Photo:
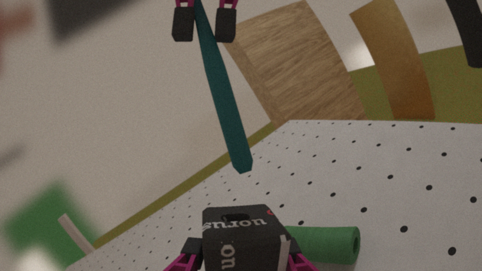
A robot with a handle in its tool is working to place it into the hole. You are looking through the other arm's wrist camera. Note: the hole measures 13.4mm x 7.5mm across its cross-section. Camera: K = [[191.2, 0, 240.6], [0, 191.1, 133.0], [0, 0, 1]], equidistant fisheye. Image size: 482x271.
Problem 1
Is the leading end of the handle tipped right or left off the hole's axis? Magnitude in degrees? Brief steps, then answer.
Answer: Leading end at [245, 172]
50 mm back along its center line: [213, 63]
If it were straight, that would be at [246, 58]
The difference has a component of 33.0 px left
At about 2.26 px/mm, that's 33.0 / 2.26 = 14.6 mm
Its back end leans asin(14.6 / 50) = 17° that way, so its leading end points right
Answer: Right, 17°

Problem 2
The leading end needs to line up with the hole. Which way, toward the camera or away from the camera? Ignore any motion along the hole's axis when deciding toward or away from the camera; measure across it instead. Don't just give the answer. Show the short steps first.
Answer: Leading end at [245, 172], hole at [235, 217]
Gap along the axis ≈ 21.0 mm
Pushed straight in, it lands at [244, 214]
Its miss has a component of 2.7 px away from the camera
Scale that way ≈ 0.99 px/mm
Offset = 2.7 / 0.99 = 2.7 mm
Answer: Toward

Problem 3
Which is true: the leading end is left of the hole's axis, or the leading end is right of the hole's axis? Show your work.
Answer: Leading end at [245, 172], hole at [235, 217]
Gap along the axis ≈ 21.0 mm
Pushed straight in, it lands at [244, 214]
Its miss has a component of 9.5 px right
Scale that way ≈ 2.18 px/mm
Offset = 9.5 / 2.18 = 4.4 mm
Answer: Right

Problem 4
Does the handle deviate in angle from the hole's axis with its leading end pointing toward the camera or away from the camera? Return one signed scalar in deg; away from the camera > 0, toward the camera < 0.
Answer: -1

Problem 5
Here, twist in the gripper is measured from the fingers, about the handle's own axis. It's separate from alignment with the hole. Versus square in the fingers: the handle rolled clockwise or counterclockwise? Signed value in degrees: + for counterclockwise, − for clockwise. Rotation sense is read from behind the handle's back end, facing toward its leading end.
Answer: -1
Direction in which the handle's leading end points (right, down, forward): [0.28, 0.96, 0.03]
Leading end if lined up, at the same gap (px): [235, 173]
